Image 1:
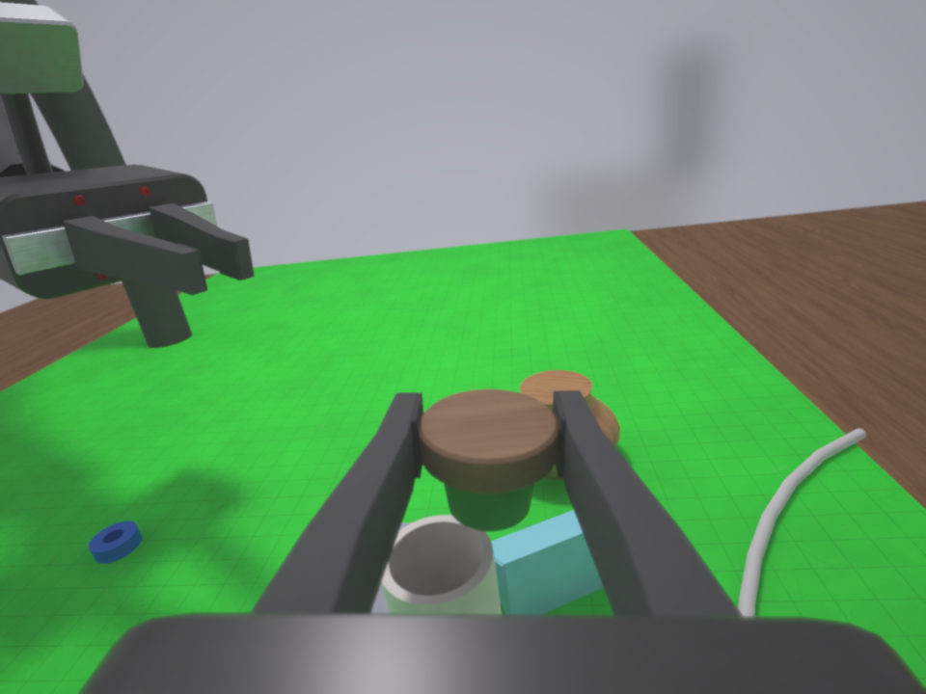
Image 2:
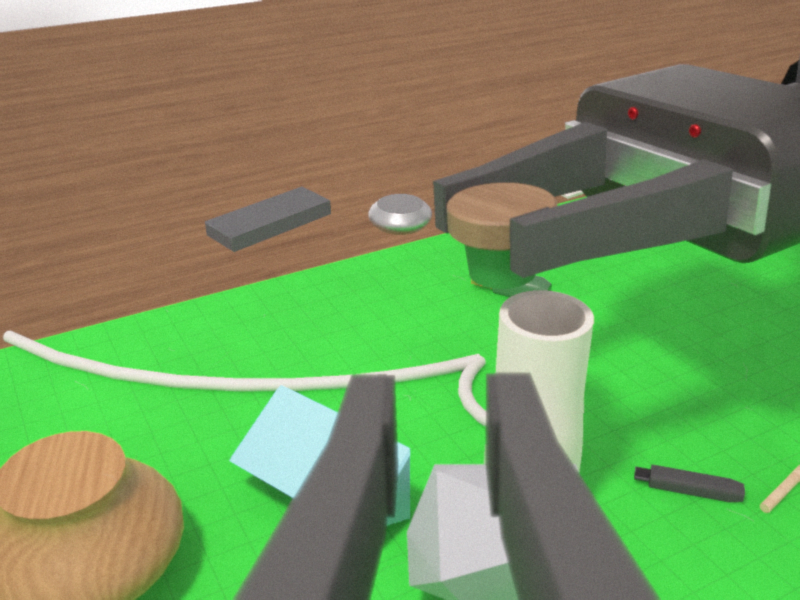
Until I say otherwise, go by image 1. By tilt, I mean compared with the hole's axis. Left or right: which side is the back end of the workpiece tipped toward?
Right
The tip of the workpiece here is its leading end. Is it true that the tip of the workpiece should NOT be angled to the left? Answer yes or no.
yes
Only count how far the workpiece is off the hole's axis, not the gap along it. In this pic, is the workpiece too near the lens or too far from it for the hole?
Too far
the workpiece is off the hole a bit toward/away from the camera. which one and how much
away, 5.9 mm
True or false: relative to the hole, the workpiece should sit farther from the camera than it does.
False
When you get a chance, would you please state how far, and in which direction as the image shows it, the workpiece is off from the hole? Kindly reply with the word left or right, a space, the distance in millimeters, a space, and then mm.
right 19.3 mm
